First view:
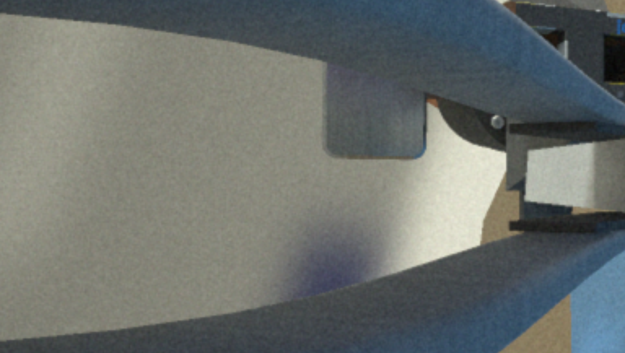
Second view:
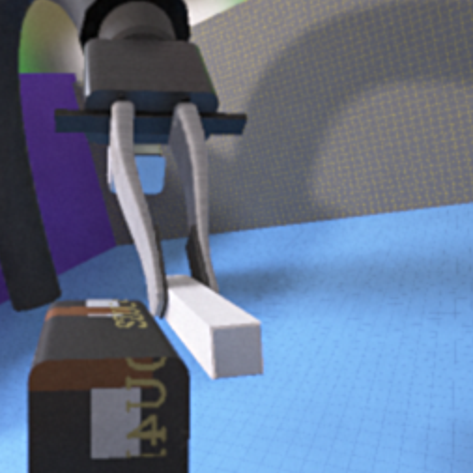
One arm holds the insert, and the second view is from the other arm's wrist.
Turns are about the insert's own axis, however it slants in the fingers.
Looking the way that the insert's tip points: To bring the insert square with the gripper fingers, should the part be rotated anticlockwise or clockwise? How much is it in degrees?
anticlockwise, 4°

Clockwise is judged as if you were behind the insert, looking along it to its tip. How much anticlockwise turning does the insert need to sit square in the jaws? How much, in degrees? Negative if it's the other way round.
4

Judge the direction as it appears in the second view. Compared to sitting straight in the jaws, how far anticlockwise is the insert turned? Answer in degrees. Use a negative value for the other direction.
4
